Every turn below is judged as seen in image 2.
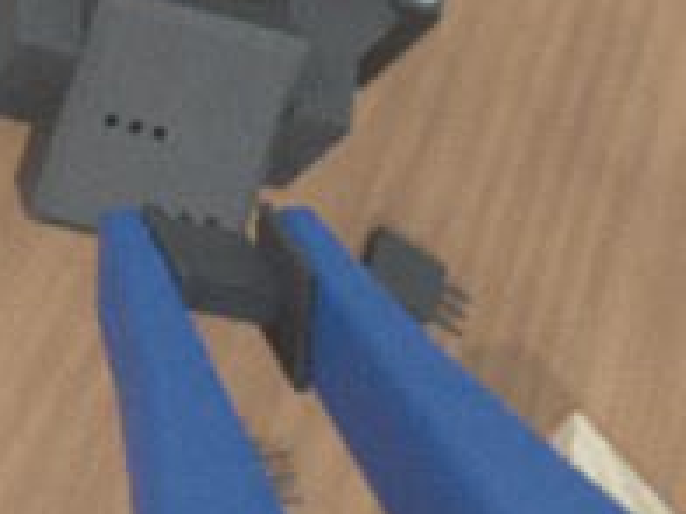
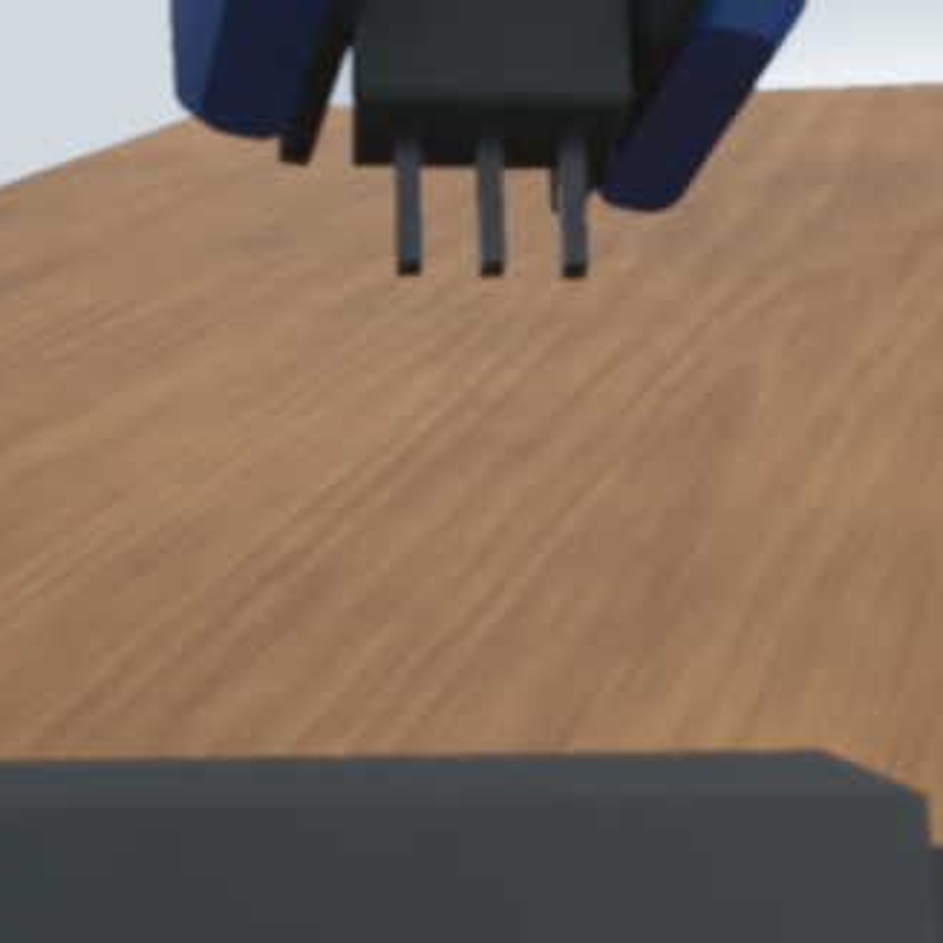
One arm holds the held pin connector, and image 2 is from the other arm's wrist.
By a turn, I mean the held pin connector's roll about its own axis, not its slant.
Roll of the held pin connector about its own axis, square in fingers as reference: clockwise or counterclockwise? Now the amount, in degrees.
Counterclockwise, 13°
